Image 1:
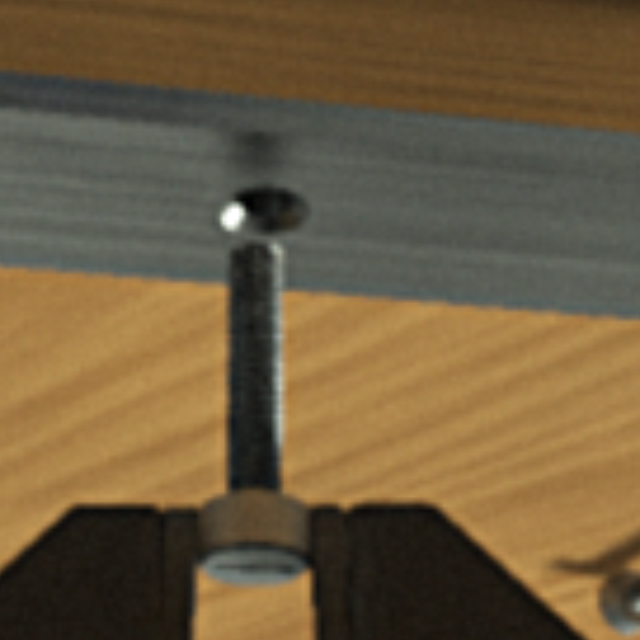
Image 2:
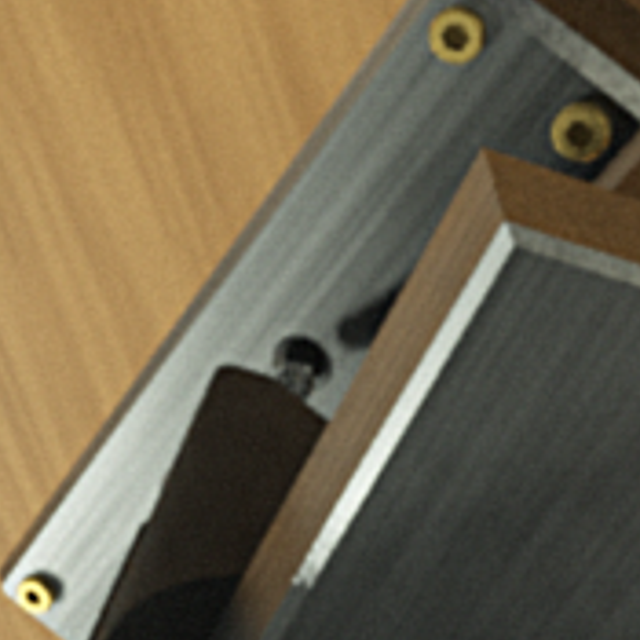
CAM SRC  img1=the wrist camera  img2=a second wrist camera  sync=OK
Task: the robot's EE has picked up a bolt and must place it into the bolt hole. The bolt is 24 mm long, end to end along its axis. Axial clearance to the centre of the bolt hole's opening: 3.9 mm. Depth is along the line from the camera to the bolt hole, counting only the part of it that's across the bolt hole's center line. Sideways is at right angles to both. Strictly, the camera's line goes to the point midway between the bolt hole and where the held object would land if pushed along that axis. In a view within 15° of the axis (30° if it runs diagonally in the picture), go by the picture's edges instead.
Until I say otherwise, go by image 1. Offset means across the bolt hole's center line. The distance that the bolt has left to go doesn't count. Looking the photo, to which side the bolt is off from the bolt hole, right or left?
Left
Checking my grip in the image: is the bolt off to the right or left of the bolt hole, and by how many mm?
Left, 1 mm
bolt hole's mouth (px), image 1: (264, 211)
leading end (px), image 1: (255, 253)
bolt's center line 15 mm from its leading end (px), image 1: (254, 445)
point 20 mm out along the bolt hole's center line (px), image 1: (265, 462)
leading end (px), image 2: (296, 379)
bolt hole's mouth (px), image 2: (302, 363)
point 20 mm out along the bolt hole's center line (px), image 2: (225, 462)
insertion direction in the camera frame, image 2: [0.39, -0.44, 0.81]
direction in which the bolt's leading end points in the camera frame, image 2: [0.40, -0.43, 0.81]
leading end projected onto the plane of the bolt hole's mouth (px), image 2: (310, 361)
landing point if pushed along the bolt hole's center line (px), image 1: (255, 206)
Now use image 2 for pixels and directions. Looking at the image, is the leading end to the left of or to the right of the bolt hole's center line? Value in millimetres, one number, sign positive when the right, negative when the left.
0
